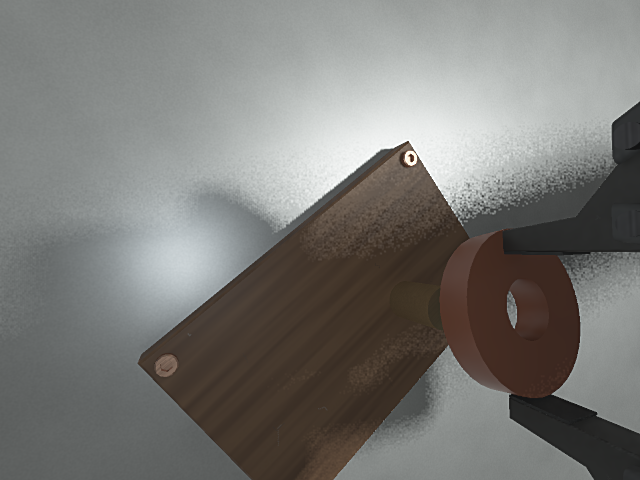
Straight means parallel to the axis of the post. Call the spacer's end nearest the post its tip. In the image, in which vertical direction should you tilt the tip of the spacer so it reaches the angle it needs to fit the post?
Up
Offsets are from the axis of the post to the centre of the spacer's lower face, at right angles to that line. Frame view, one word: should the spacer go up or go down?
down
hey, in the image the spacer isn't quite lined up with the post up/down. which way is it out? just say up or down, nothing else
up
